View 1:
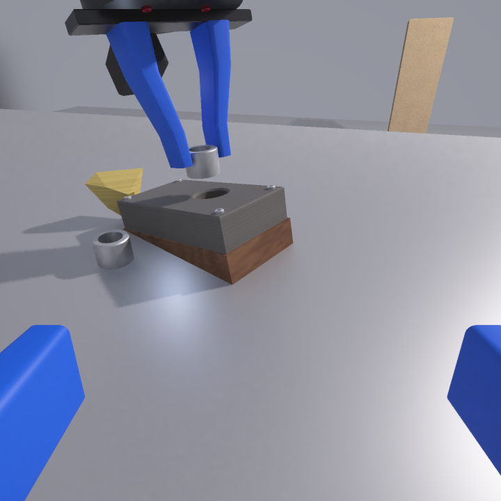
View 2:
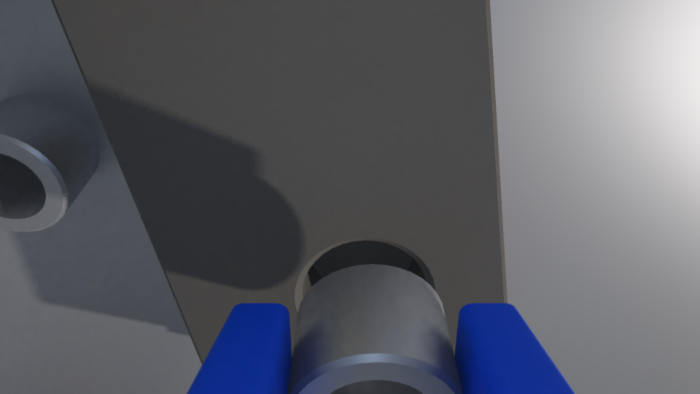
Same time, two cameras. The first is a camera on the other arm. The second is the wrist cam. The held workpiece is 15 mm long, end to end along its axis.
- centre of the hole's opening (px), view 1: x=211, y=193
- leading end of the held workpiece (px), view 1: x=203, y=173
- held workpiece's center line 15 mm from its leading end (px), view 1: x=200, y=149
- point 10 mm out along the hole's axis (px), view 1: x=208, y=177
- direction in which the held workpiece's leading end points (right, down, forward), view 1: [0.08, 0.87, 0.49]
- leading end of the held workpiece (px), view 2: x=370, y=321
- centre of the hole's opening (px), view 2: x=365, y=298
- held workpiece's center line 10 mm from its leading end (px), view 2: x=373, y=381
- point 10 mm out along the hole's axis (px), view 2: x=367, y=340
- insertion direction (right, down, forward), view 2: [-0.01, -0.43, 0.90]
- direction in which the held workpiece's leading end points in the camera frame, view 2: [0.00, -0.52, 0.85]
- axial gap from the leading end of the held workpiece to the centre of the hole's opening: 12.0 mm
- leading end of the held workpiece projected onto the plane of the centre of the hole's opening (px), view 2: x=367, y=273
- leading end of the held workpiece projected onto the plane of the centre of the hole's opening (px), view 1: x=207, y=192
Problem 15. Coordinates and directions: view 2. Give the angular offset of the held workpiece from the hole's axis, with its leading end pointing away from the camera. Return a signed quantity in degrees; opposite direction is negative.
-6
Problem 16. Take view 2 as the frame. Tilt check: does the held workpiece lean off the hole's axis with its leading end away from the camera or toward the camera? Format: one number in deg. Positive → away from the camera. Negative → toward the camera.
-6
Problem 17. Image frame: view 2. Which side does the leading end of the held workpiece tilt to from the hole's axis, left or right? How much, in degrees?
right, 1°
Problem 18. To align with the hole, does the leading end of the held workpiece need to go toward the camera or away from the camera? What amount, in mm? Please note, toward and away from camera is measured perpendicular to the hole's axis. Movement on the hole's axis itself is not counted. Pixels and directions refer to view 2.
away, 5.0 mm
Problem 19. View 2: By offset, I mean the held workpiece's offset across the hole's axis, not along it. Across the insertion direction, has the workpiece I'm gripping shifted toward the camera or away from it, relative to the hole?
It has shifted toward the camera.
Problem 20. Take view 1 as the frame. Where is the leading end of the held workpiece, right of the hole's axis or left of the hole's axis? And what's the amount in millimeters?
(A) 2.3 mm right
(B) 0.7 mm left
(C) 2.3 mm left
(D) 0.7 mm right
C
